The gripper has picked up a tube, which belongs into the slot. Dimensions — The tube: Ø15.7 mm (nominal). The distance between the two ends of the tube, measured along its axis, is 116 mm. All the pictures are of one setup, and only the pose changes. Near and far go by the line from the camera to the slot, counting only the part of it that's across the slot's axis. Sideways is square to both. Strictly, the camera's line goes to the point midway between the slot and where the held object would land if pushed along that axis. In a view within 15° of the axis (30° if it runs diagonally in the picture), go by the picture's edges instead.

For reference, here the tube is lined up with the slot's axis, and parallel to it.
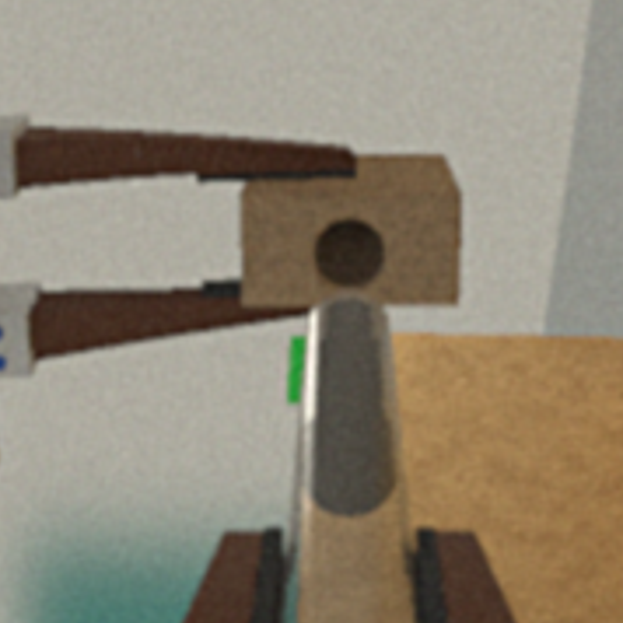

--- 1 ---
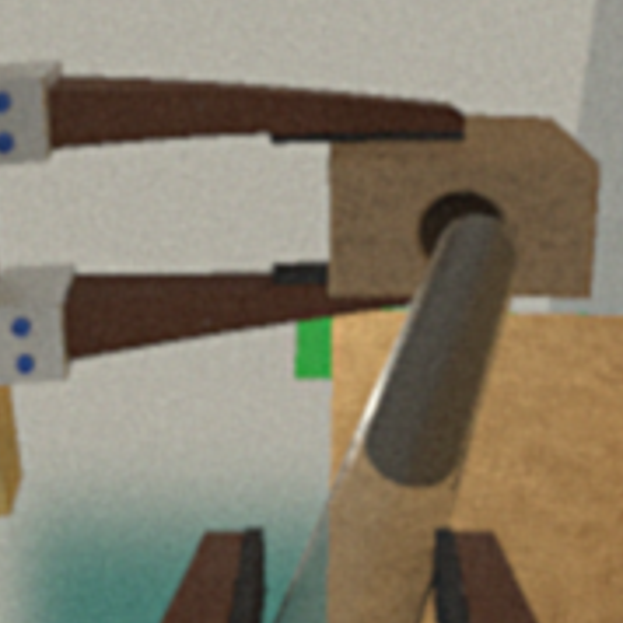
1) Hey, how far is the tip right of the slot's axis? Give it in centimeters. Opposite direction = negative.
0.20

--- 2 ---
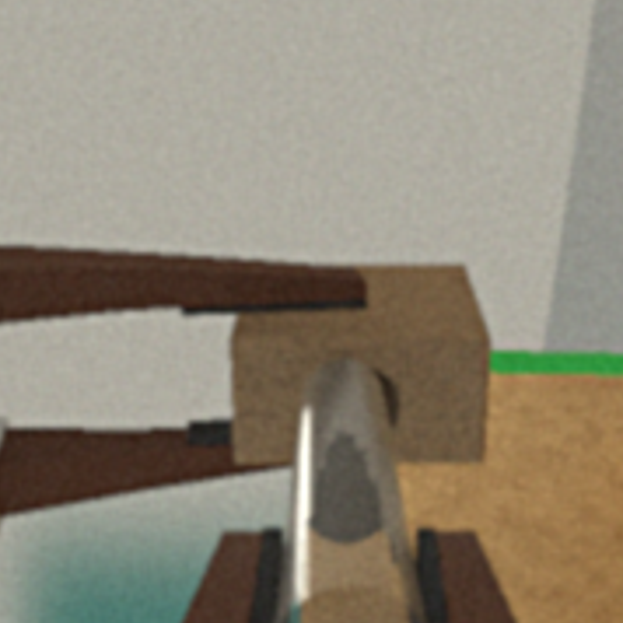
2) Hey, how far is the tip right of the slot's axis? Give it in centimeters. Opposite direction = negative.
-0.33

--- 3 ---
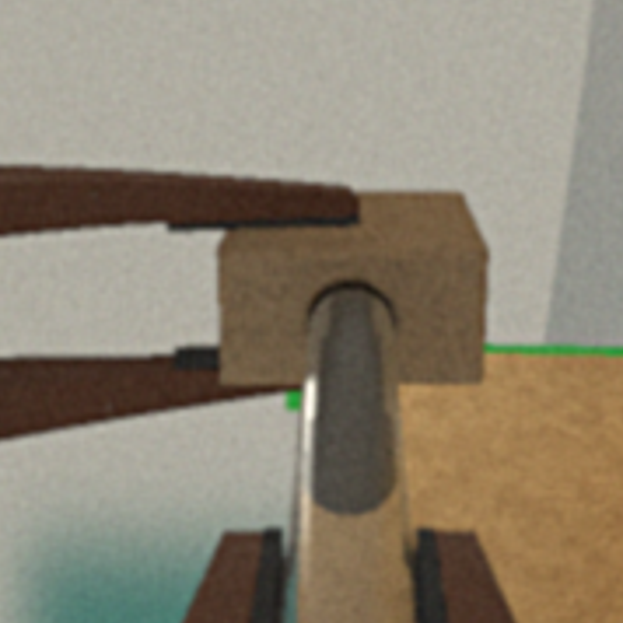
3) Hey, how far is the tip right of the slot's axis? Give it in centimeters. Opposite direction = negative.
0.00

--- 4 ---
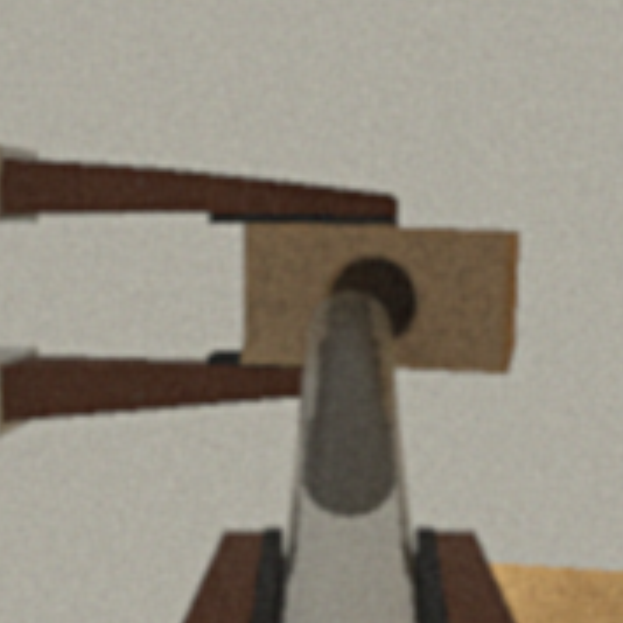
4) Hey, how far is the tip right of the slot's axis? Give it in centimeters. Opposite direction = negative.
-0.39

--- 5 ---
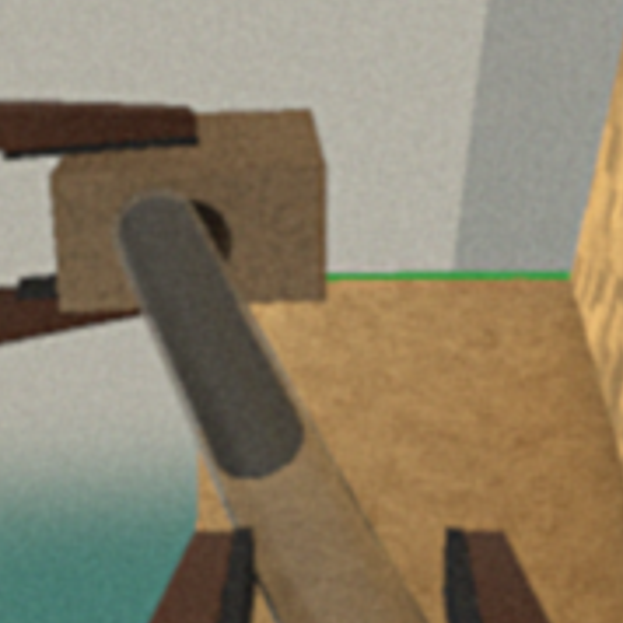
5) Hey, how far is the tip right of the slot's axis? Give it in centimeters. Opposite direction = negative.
-0.70

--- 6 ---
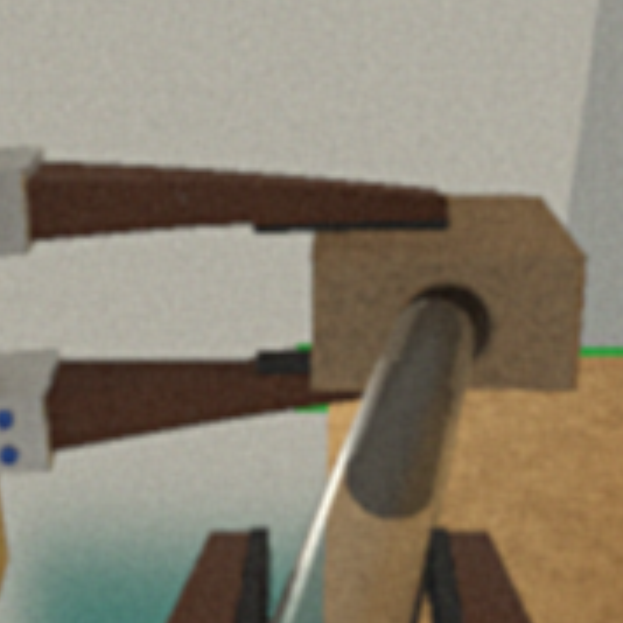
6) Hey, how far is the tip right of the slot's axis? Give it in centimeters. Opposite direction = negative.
-0.28

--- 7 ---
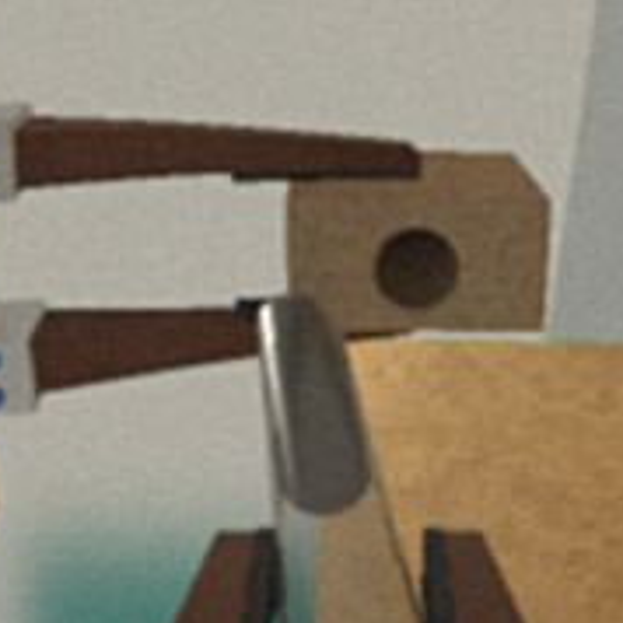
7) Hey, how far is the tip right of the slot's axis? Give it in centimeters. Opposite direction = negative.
-2.31
